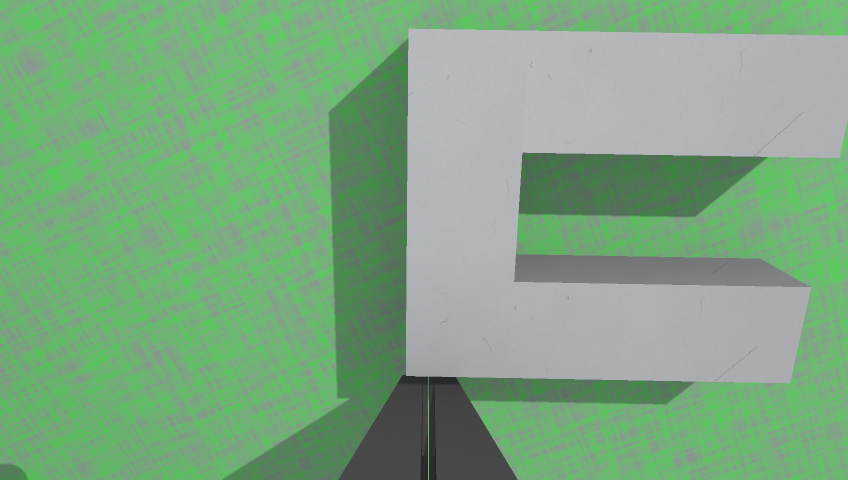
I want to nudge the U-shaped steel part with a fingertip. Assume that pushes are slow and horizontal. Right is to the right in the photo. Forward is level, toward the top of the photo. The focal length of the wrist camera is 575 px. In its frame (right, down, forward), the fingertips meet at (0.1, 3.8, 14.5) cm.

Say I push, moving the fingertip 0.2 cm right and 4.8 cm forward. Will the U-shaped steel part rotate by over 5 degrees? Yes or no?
Yes
